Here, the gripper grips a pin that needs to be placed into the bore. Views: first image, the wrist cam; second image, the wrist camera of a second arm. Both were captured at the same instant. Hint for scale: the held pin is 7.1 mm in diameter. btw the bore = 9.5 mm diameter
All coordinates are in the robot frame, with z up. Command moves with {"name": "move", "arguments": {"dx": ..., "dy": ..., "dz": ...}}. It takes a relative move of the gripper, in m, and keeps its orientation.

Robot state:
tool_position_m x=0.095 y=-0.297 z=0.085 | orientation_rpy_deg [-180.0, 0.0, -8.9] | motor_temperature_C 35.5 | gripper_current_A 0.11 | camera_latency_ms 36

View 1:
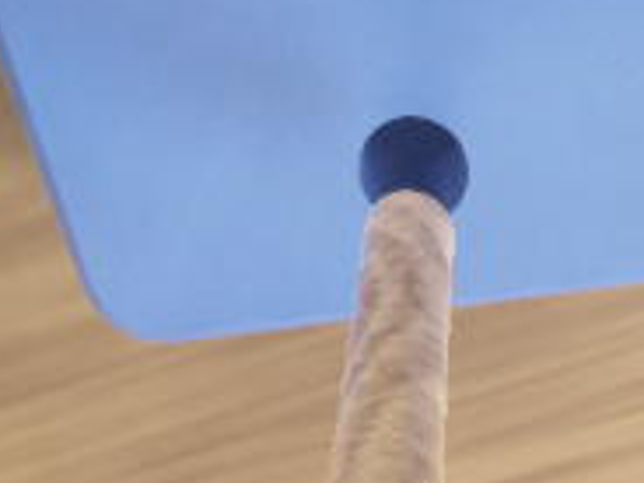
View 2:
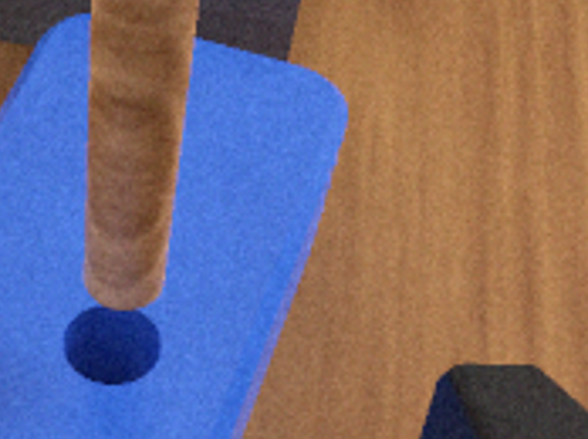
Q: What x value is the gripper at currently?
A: 0.095 m
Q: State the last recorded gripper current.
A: 0.11 A
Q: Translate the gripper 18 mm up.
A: {"name": "move", "arguments": {"dx": 0.000, "dy": 0.000, "dz": 0.018}}
